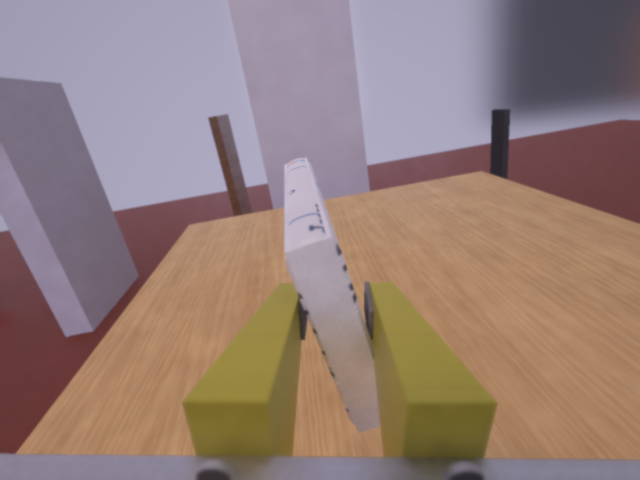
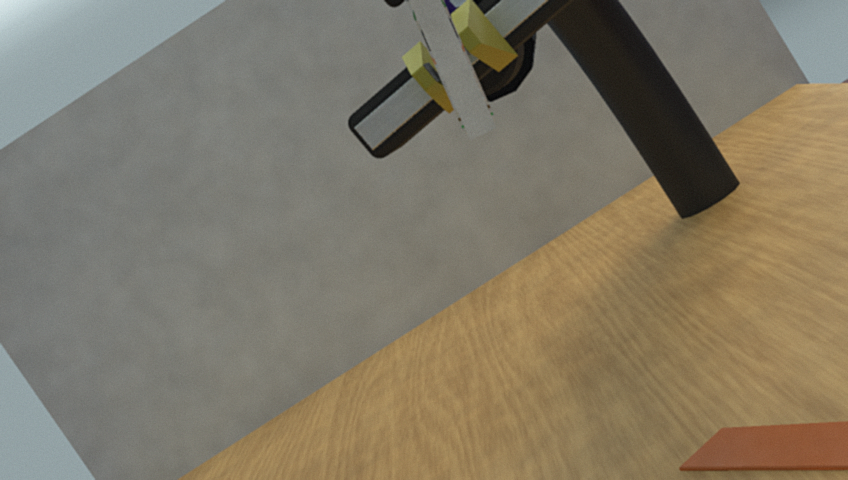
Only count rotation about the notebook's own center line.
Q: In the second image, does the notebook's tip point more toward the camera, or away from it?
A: toward
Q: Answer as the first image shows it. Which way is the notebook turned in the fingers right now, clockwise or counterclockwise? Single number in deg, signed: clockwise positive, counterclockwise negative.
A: -16.4
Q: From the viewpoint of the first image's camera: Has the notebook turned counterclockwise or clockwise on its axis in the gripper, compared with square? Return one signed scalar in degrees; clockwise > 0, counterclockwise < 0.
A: -16.4
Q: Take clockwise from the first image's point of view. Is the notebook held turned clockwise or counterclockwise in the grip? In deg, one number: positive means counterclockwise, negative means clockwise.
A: 16.4
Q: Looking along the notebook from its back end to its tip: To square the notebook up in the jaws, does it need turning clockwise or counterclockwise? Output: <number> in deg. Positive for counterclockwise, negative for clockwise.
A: -16.4
